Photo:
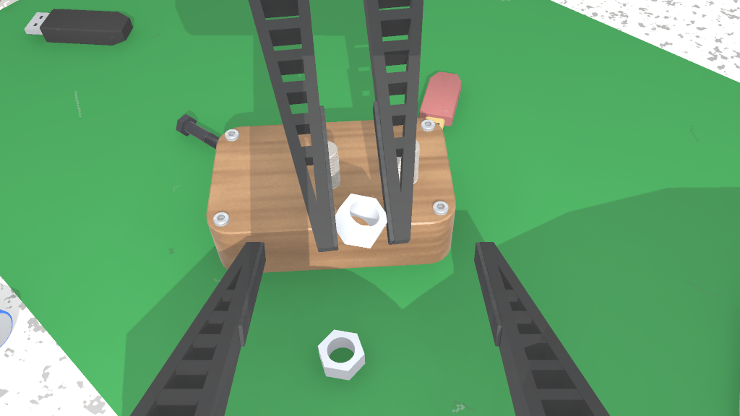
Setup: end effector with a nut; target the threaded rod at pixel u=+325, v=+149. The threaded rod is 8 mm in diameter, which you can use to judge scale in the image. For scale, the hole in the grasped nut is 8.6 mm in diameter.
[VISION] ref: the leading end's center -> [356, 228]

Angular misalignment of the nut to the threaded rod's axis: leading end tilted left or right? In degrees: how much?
21 degrees left
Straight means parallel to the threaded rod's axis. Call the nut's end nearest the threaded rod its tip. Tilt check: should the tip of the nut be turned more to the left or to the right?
right
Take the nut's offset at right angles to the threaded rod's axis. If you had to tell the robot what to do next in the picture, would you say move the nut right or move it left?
I'd say move it left.
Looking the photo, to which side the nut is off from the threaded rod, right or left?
Right
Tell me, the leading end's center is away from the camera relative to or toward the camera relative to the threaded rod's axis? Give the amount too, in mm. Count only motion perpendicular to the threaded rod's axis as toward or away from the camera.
36.8 mm toward
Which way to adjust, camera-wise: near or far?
Far.
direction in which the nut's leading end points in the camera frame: [-0.34, 0.61, 0.71]
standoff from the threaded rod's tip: 4.6 mm
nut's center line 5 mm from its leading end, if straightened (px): [355, 217]
